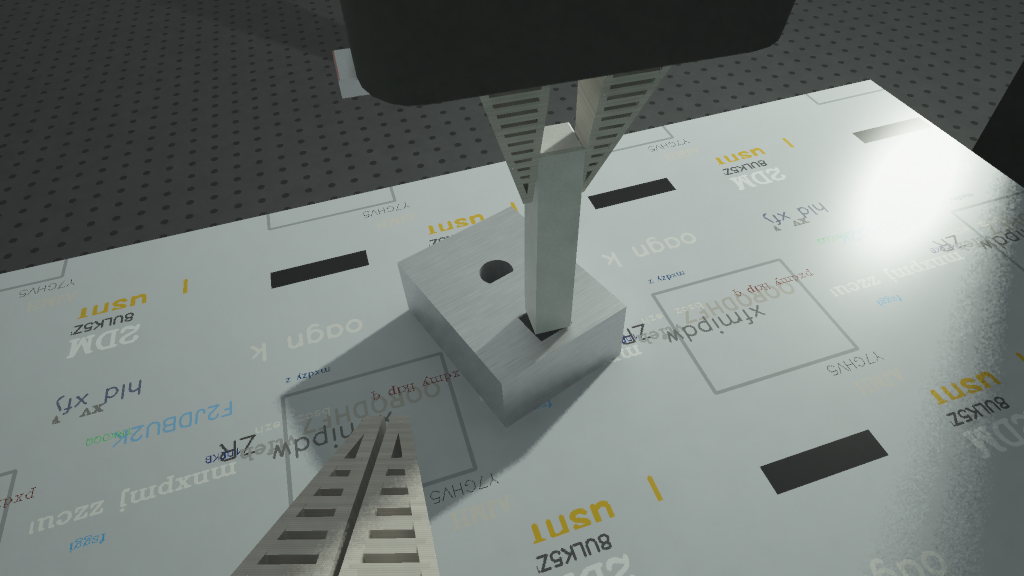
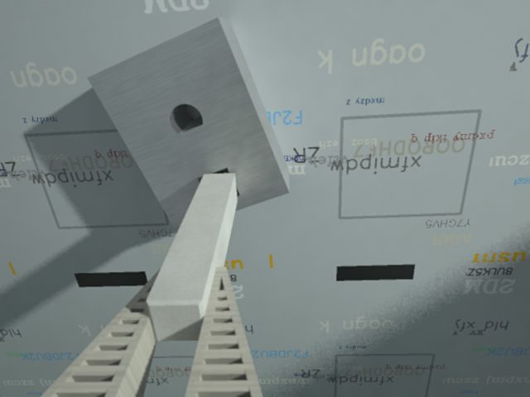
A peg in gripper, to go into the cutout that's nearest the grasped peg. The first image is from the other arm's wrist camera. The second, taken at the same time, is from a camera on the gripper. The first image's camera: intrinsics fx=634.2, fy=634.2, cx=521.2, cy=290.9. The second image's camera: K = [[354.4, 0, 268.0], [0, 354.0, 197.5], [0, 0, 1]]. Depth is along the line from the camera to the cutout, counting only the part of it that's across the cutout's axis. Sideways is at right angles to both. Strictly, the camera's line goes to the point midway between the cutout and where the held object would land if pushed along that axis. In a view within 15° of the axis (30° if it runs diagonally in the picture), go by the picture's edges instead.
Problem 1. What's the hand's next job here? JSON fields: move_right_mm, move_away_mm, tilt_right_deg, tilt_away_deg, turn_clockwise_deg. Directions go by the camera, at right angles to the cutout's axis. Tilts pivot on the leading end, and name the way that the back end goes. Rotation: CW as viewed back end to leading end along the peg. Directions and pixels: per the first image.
{"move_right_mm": -1.1, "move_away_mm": -0.8, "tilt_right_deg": -2, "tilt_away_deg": 1, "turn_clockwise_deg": -20}
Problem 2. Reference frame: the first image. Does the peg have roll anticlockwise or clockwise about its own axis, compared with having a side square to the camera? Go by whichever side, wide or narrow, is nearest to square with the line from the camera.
anticlockwise
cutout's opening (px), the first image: [544, 320]
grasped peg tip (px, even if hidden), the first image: [547, 317]
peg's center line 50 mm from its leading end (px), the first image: [550, 239]
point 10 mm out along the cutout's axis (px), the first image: [544, 305]
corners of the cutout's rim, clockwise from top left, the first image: [518, 317], [548, 300], [571, 322], [541, 340]
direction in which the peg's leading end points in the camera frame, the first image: [0.00, 0.67, 0.75]
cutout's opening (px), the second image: [219, 187]
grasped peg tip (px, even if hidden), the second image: [221, 186]
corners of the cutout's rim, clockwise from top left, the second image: [198, 178], [226, 168], [239, 195], [211, 205]
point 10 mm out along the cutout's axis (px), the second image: [216, 194]
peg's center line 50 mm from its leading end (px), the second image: [205, 236]
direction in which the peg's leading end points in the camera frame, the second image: [0.02, -0.45, 0.89]
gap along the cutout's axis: 0.5 mm
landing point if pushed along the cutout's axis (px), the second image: [221, 186]
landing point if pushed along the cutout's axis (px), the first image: [547, 318]
